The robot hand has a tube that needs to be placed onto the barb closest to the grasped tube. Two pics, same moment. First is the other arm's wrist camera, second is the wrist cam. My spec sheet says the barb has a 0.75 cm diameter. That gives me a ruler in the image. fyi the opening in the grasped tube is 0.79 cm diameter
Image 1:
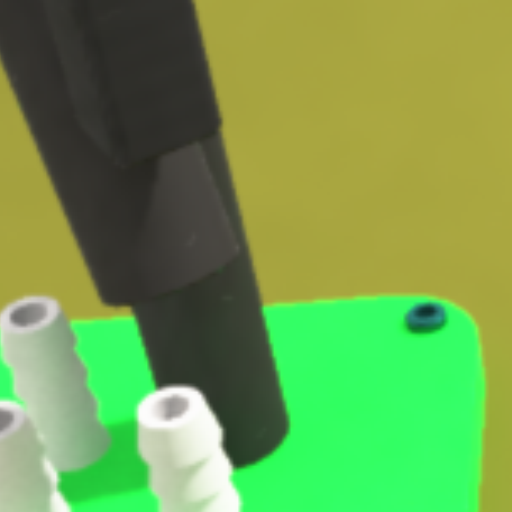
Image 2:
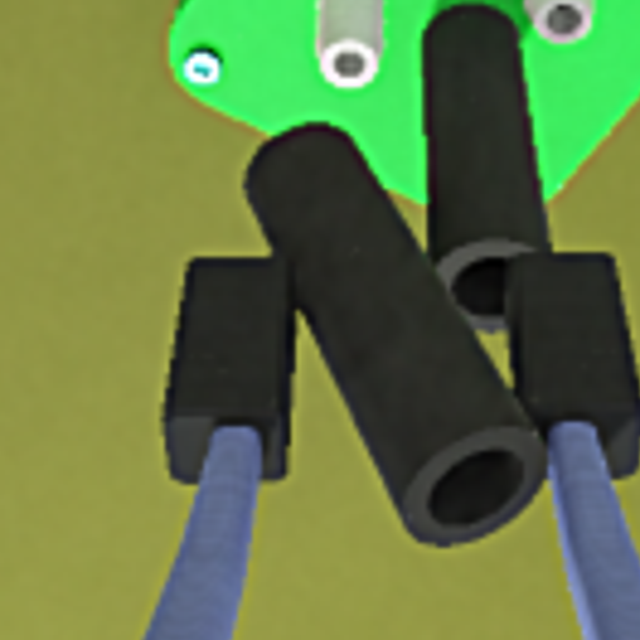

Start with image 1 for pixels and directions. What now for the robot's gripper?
Swing the tube's rear end 6° right and 20° closer to the camera, pivoting on its leading end. Move the tube 3.1 mm left and 3.7 mm farther from the camera. Then push it straight on.
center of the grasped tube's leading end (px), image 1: (171, 278)
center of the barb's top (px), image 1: (170, 407)
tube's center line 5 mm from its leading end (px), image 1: (148, 220)
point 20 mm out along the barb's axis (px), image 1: (113, 212)
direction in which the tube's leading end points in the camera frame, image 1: [0.31, 0.85, 0.42]
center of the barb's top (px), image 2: (349, 64)
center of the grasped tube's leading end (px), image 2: (302, 171)
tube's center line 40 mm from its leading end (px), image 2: (472, 481)
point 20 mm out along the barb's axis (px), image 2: (344, 188)
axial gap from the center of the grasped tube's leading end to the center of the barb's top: 15.0 mm
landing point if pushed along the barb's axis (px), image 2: (308, 80)
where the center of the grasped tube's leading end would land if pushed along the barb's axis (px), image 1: (211, 422)
